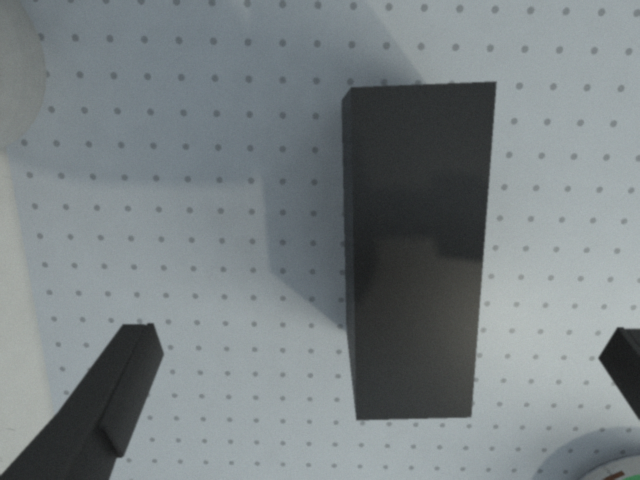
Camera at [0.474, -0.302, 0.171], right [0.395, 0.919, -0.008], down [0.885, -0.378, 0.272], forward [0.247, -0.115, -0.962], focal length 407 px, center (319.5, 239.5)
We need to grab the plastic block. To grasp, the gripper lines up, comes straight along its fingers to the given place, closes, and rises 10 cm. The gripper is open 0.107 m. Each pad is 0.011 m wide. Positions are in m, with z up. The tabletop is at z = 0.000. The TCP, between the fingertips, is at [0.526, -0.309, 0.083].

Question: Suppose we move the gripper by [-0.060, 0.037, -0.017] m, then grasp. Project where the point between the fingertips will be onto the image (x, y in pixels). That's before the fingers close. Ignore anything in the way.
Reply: [427, 34]

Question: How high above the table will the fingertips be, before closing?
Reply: 0.067 m

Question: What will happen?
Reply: The fingers miss it, and close on air.

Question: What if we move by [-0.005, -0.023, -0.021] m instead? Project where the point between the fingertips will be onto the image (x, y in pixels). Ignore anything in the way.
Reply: [291, 315]

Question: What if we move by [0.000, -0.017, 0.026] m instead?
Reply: [316, 443]

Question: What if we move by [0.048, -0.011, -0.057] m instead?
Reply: [379, 374]

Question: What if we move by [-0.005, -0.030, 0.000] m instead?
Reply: [261, 366]

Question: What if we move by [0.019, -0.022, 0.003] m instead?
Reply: [327, 438]

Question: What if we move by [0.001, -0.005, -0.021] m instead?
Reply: [357, 313]
